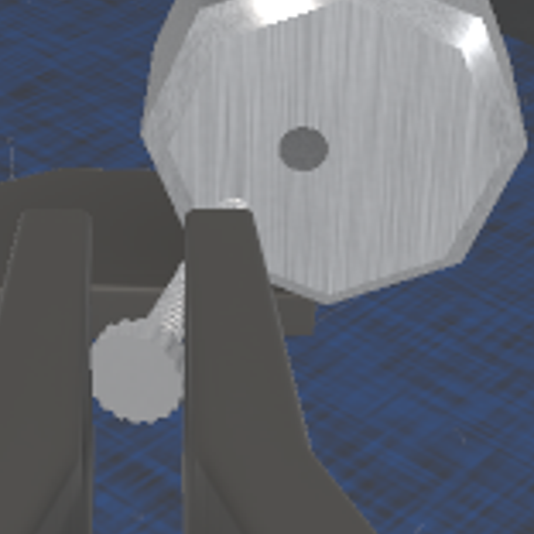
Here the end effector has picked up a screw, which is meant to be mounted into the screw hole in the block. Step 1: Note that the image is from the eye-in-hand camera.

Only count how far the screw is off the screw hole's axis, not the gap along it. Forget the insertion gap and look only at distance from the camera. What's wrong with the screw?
Too close to the camera.
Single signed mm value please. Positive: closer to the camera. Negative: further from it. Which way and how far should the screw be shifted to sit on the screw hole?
-3
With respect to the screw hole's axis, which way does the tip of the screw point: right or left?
right
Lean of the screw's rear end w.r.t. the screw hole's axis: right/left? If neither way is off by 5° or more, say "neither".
left
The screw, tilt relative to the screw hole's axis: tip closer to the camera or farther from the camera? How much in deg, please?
1° farther
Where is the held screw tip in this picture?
[236, 213]
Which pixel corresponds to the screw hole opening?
[303, 149]
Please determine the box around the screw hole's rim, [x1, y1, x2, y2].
[278, 127, 328, 171]
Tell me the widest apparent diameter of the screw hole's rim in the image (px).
50
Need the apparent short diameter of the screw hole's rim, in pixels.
44
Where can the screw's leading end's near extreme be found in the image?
[236, 196]
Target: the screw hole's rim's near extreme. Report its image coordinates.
[304, 127]
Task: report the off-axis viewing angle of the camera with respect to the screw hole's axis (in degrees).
28
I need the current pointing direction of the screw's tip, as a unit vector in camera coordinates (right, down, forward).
[0.25, -0.44, 0.86]
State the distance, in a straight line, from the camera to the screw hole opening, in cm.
17.7 cm
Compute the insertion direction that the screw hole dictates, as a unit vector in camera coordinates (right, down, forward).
[-0.01, -0.47, 0.88]
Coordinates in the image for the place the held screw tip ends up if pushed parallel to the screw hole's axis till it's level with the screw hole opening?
[241, 121]
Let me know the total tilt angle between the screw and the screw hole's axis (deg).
15
